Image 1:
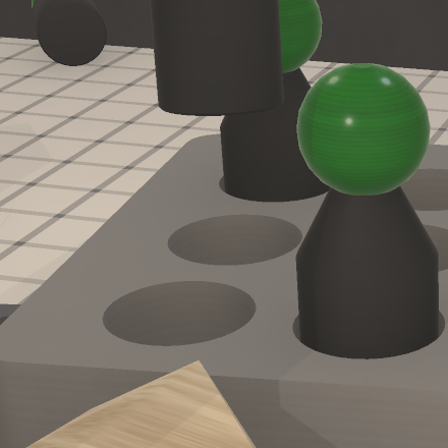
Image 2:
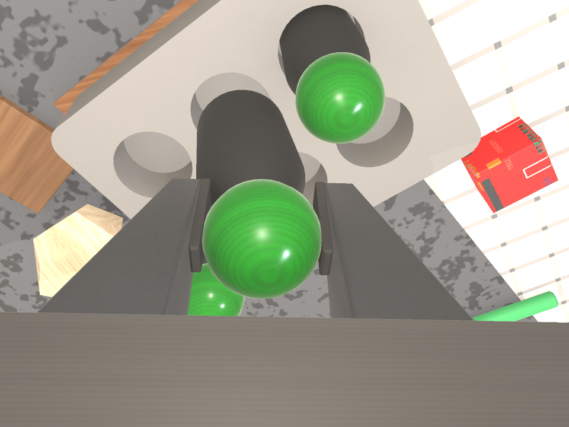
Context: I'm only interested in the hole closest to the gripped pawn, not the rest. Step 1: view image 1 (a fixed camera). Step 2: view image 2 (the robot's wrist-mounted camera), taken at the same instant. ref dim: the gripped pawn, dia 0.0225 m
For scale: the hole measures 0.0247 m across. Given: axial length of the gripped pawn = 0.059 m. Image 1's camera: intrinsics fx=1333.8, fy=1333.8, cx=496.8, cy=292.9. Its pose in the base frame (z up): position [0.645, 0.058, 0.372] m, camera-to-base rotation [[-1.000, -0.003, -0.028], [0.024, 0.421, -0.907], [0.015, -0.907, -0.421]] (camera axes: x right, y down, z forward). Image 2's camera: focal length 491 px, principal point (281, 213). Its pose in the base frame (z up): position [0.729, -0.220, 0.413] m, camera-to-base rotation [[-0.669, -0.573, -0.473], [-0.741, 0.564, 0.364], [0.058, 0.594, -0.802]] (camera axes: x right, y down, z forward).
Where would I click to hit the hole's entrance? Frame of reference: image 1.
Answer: (235, 238)

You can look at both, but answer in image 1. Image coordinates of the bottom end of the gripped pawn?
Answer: (222, 105)

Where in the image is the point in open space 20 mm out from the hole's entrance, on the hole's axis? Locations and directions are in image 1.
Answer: (227, 136)

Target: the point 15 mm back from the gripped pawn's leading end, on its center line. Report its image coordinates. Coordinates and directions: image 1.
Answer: (216, 22)

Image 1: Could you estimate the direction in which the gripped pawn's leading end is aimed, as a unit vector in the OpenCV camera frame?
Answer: [0.01, 0.95, 0.30]

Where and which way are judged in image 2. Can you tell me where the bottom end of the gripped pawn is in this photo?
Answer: (241, 132)

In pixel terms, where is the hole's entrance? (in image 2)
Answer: (232, 112)

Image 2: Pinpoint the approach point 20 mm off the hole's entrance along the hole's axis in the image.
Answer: (230, 144)

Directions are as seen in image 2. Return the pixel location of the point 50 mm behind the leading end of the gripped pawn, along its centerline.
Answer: (262, 242)

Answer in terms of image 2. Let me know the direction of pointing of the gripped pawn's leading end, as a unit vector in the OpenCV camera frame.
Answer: [-0.14, -0.51, 0.85]

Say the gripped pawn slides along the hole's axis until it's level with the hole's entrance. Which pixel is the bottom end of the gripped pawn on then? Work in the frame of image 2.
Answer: (242, 95)

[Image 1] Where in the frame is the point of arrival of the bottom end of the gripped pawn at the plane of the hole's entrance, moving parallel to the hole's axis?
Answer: (231, 226)

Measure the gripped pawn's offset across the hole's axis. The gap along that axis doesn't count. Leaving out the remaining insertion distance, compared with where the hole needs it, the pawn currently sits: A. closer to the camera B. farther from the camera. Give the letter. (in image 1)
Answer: B

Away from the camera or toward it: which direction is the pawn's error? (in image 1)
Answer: Away from the camera.

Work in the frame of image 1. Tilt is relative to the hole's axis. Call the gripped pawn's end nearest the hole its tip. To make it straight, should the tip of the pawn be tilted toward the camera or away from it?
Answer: The tip should be tilted 7° away from the camera.
